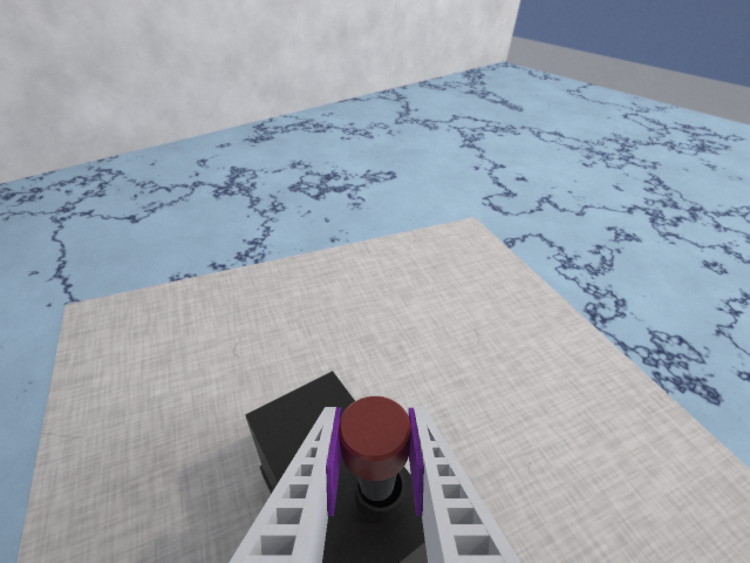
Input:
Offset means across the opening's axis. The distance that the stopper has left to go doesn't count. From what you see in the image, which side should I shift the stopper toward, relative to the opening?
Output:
The right
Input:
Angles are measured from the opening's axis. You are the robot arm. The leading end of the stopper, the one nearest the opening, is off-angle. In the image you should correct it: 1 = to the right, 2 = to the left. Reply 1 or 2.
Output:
2
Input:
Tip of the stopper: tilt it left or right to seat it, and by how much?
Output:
Left by 1.5°
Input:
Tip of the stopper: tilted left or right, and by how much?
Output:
Right by 1.5°
